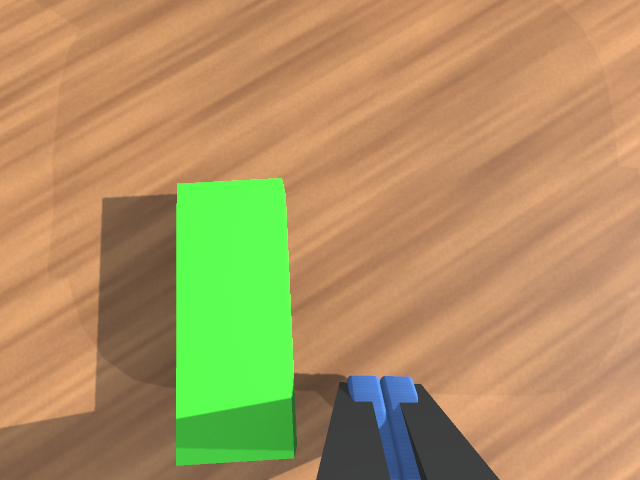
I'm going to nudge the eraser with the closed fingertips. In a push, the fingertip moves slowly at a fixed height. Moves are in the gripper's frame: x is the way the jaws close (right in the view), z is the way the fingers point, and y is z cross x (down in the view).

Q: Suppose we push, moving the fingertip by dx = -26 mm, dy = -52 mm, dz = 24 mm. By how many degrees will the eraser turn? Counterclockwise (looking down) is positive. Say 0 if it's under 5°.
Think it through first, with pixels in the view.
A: The push goes from [378, 404] to [264, 141].
In the view, it goes mostly up.
The center of mass is at [237, 314].
The push's line passes right of the center of mass.
Pushing up, right of the center of mass, turns it counterclockwise.
Answer: 14
